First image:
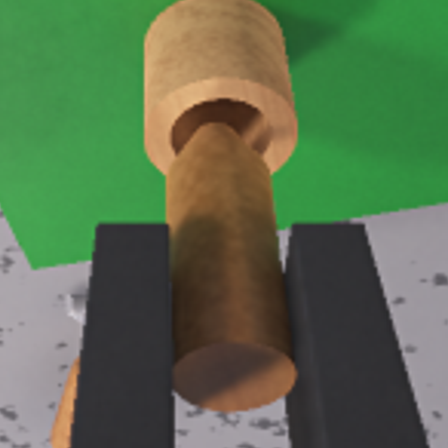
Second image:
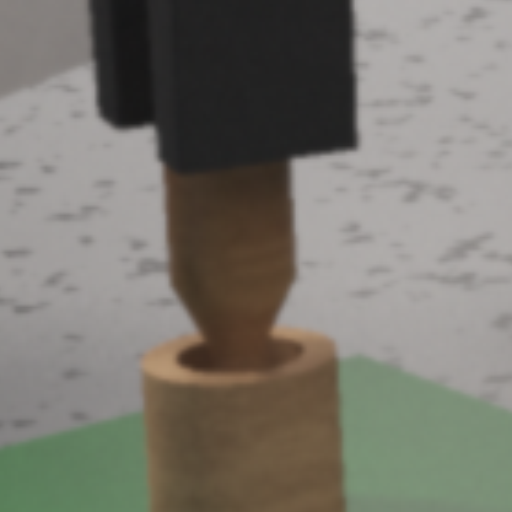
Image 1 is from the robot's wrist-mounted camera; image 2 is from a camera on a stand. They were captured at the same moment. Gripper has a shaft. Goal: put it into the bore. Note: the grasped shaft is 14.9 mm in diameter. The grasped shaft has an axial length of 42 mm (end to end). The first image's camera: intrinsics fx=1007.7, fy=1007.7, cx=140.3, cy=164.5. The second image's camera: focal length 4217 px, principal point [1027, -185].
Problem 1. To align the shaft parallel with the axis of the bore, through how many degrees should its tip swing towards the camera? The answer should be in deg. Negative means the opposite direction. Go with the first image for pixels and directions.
0
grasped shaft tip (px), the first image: [214, 137]
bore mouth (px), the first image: [220, 137]
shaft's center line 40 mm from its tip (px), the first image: [231, 364]
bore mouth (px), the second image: [239, 354]
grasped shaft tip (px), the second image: [237, 351]
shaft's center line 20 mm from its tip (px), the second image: [228, 187]
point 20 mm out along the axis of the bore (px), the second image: [230, 190]
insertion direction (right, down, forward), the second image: [0.02, 0.98, 0.18]
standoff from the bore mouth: 0 mm
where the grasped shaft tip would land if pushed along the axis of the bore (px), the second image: [237, 352]
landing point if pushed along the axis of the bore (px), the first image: [214, 136]
